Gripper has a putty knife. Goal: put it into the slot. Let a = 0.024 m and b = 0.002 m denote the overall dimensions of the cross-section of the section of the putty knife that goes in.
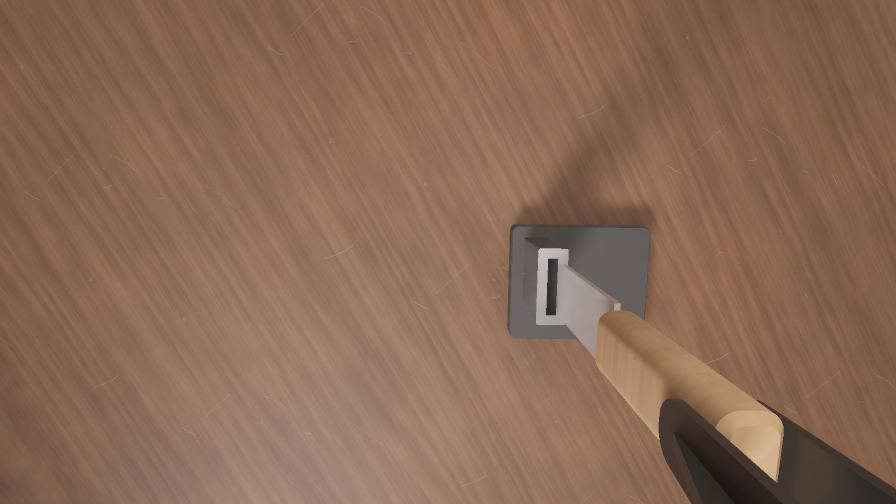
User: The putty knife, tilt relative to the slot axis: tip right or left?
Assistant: Left

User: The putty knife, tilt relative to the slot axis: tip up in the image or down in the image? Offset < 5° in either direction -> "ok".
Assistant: ok

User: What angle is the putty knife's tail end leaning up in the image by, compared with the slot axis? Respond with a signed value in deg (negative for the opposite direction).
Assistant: -1.3
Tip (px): (559, 288)
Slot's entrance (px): (552, 287)
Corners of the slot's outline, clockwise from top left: (548, 258), (558, 258), (555, 315), (545, 315)
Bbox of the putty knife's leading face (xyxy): [557, 262, 562, 313]
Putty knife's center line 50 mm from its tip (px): (595, 321)
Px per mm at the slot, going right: 2.2
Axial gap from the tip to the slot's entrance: 2 mm
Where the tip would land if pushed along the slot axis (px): (558, 287)
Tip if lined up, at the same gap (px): (552, 288)
